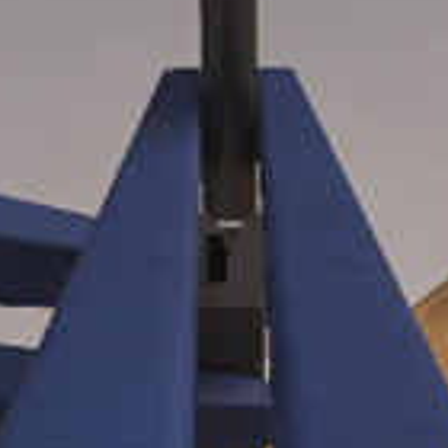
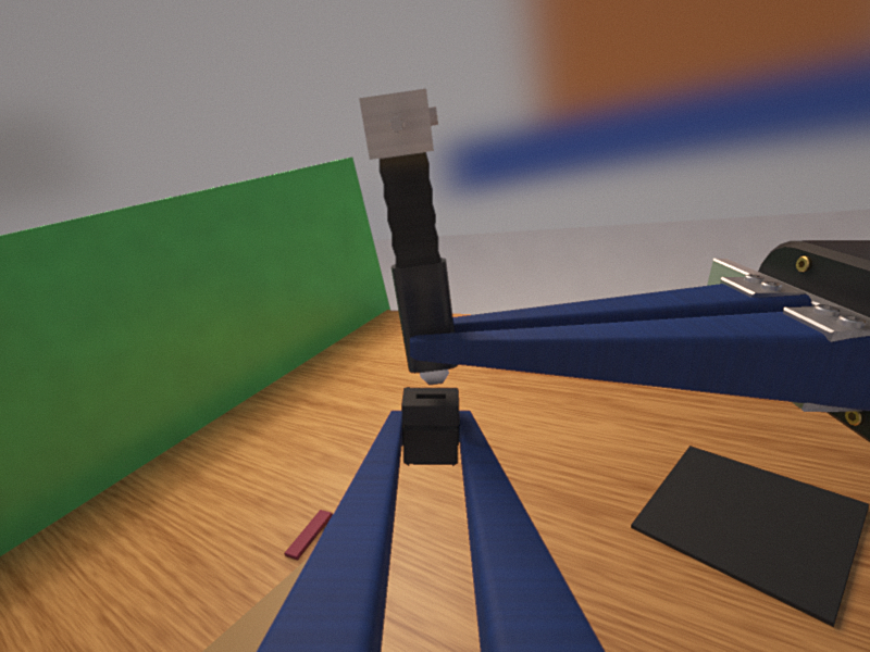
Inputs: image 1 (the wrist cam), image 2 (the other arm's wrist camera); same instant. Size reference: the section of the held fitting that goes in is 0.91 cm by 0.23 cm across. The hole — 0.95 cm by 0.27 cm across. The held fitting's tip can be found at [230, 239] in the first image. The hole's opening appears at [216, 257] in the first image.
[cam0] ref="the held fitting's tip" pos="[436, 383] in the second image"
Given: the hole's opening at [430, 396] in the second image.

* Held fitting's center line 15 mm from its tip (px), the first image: [229, 113]
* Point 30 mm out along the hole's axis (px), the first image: [212, 20]
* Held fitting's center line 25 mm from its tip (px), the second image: [425, 310]
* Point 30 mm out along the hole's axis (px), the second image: [430, 307]
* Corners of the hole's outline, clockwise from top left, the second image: [416, 393], [445, 394], [445, 398], [415, 398]
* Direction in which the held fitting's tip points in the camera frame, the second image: [0.13, 0.91, 0.39]
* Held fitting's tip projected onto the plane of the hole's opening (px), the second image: [435, 393]
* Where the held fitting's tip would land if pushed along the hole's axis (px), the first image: [230, 266]

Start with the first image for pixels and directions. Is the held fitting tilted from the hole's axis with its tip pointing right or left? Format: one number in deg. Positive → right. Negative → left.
0

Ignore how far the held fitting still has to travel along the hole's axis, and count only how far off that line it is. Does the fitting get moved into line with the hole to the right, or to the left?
left

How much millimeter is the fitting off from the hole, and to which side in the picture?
1.6 mm to the right

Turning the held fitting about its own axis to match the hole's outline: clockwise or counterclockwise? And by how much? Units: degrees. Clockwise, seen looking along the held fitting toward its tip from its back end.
2° clockwise

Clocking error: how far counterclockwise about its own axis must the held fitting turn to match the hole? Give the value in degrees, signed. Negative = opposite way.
-2

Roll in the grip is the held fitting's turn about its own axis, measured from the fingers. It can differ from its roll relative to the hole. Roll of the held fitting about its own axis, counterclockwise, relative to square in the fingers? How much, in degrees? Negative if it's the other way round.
0

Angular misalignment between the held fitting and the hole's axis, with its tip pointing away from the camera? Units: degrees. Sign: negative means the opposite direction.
-7

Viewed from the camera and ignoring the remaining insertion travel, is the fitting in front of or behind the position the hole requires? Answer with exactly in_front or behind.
in_front

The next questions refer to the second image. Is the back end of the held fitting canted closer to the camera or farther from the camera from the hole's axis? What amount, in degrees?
0°

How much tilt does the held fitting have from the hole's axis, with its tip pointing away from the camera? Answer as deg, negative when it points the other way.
0

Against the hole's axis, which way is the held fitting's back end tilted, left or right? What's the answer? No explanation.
Left

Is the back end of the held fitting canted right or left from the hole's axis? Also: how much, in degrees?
7° left

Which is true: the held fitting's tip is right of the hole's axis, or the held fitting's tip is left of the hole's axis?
Right

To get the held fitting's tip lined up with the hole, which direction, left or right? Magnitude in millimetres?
1.7 mm left
